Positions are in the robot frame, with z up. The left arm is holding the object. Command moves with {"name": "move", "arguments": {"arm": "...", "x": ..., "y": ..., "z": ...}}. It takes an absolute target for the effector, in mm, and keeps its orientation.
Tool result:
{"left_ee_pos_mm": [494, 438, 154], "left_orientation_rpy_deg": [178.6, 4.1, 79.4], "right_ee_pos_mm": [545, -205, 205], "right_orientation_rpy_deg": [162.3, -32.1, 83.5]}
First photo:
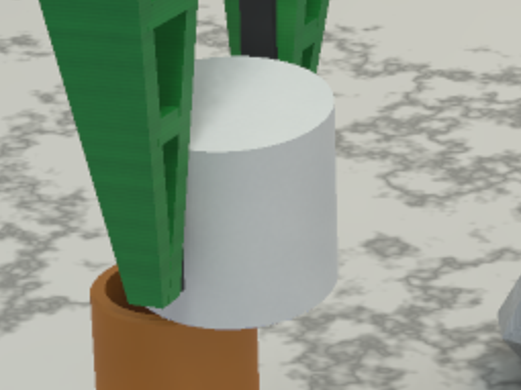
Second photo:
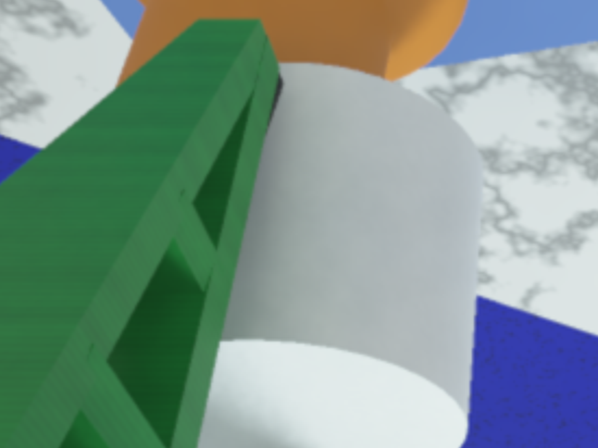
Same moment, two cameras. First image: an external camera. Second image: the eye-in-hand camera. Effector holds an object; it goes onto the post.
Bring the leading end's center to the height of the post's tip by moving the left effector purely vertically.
{"name": "move", "arguments": {"arm": "left", "x": 494, "y": 438, "z": 152}}
